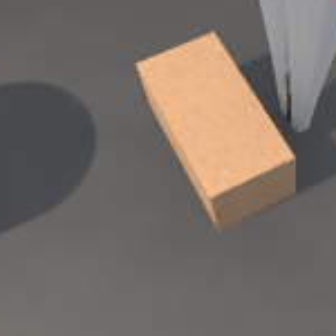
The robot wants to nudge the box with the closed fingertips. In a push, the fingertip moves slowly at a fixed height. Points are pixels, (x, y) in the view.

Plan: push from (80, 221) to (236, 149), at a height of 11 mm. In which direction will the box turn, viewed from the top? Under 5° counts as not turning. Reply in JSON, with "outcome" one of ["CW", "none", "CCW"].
{"outcome": "CCW"}
